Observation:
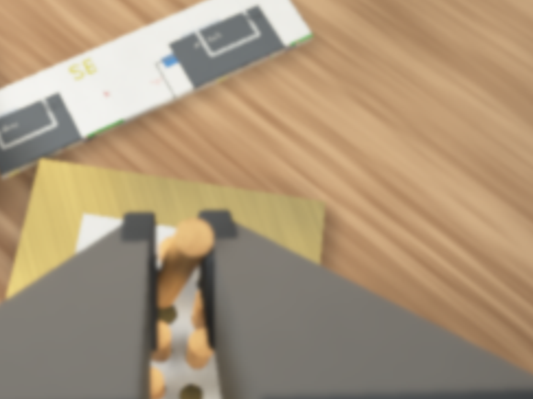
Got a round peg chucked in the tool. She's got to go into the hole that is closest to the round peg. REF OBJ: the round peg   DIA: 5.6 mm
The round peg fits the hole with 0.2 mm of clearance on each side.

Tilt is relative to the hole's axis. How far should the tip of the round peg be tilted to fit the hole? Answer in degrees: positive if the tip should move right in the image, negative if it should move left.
+7.4°
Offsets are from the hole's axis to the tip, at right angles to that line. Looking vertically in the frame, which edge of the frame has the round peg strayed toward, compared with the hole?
The bottom edge
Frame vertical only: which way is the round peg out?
Toward the bottom
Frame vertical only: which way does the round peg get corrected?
Toward the top
